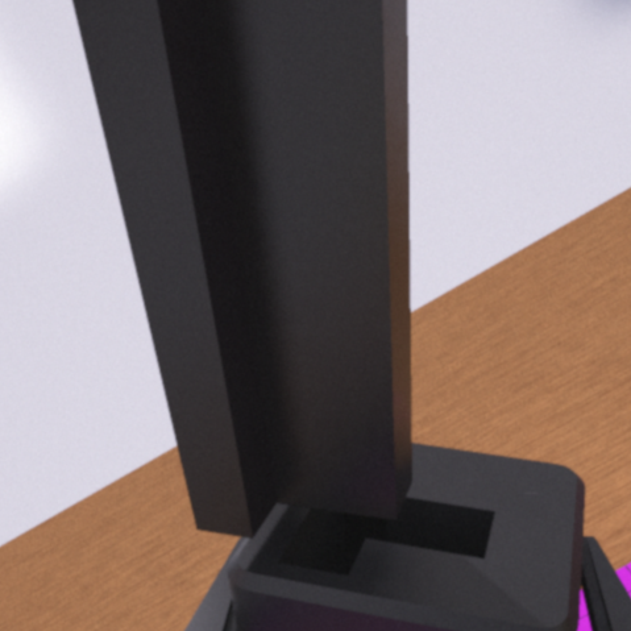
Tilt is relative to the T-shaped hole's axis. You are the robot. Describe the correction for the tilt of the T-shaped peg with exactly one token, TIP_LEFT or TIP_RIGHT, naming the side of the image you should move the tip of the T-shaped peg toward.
TIP_LEFT

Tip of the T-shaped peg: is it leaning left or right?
Right.

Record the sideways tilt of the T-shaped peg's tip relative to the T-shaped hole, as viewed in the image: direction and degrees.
Right, 2°

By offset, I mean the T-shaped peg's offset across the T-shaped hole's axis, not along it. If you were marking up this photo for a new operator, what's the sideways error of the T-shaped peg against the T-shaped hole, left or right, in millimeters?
Left, 15 mm
